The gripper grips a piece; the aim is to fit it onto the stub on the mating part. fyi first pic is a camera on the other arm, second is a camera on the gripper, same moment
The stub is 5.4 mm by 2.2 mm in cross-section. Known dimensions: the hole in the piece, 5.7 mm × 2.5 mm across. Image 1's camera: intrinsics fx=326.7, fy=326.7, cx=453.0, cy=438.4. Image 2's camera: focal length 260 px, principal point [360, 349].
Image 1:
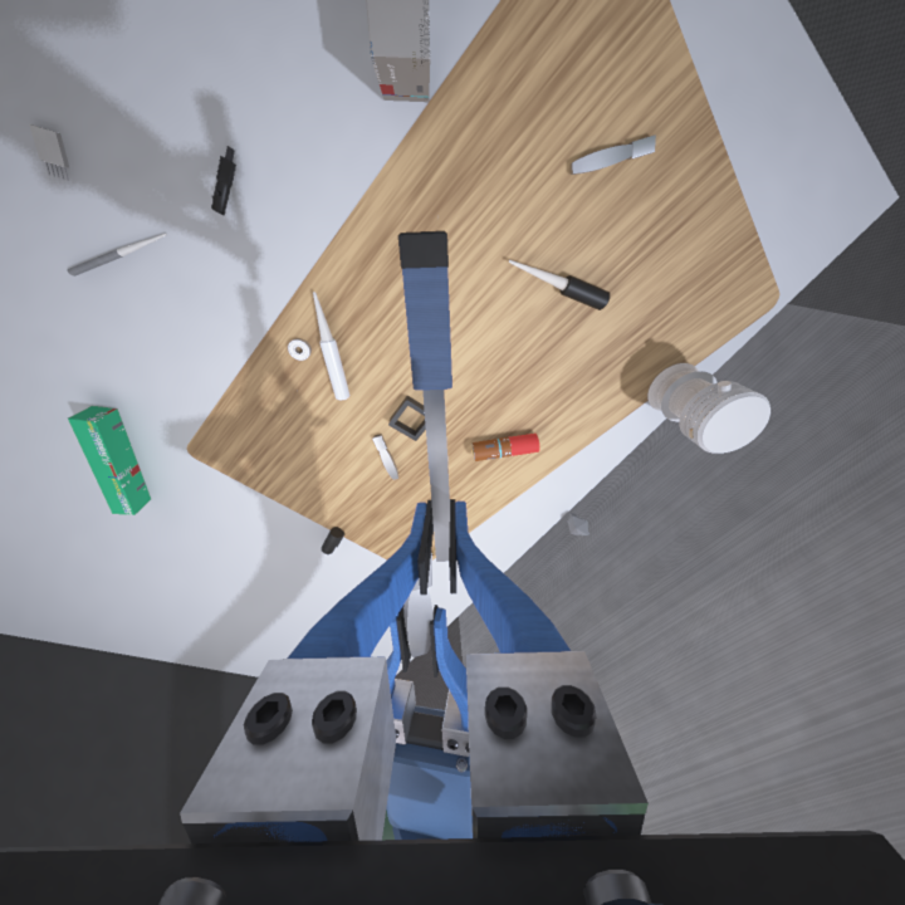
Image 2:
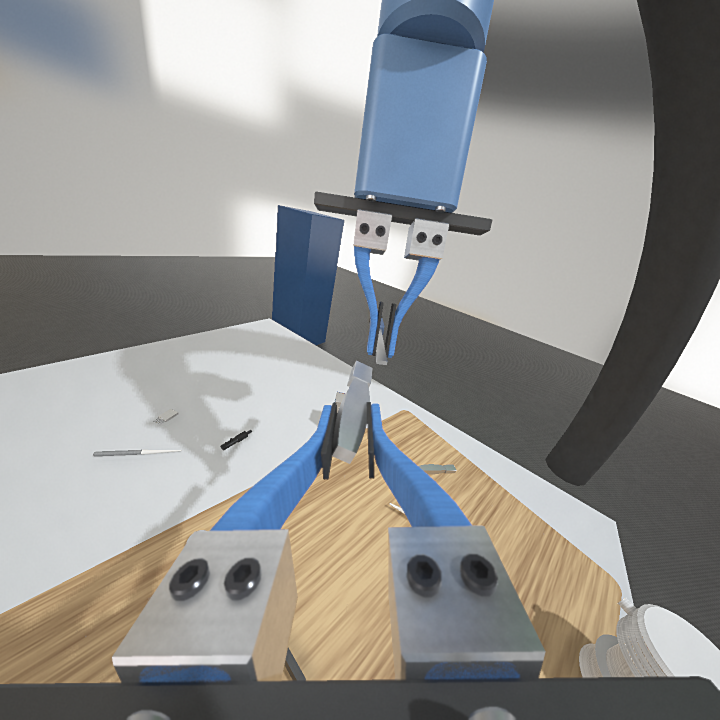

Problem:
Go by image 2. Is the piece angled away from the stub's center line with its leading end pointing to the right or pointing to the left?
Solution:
Right
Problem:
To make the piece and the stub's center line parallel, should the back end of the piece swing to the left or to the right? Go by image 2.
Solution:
Right
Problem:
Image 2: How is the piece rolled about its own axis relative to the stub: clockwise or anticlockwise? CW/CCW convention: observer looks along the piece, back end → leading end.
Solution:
Clockwise
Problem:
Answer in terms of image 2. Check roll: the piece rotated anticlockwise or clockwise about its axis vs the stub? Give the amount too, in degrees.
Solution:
17° clockwise
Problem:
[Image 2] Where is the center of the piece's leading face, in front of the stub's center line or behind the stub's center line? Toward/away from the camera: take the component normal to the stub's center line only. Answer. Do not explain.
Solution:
Behind
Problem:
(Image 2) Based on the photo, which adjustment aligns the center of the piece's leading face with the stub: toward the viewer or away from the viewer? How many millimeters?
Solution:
3 mm toward
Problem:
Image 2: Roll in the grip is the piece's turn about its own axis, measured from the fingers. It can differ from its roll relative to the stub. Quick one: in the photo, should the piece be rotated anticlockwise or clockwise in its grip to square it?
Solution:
It should be rotated anticlockwise in its grip.
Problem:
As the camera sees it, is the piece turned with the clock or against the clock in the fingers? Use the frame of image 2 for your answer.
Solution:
with
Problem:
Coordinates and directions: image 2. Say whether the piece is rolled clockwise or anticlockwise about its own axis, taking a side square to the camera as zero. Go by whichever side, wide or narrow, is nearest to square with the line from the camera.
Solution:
Clockwise
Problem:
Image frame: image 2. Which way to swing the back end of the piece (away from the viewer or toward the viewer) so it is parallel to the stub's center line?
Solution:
Toward
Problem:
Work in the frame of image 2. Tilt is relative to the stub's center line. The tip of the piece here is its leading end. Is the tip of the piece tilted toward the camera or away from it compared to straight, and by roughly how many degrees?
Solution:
Toward the camera, 2°
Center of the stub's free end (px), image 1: [444, 559]
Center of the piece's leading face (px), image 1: [417, 550]
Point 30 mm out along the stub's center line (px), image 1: [448, 619]
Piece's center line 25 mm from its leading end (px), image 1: [417, 598]
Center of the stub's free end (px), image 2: [381, 362]
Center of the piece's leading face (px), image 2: [362, 368]
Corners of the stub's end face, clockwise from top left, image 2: [377, 360], [387, 361], [386, 365], [376, 363]
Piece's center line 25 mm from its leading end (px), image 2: [356, 395]
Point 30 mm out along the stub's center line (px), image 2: [386, 392]
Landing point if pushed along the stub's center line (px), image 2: [362, 368]
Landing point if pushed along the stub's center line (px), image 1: [417, 549]
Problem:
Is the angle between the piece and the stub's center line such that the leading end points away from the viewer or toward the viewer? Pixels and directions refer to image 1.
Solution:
Toward
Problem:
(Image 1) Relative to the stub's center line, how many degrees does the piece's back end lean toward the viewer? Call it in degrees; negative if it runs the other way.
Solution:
-3
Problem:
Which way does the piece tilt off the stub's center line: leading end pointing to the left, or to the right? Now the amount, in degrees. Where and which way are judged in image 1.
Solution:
4° right
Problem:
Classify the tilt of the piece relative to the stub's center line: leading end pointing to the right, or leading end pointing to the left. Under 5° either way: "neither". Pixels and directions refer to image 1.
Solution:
neither
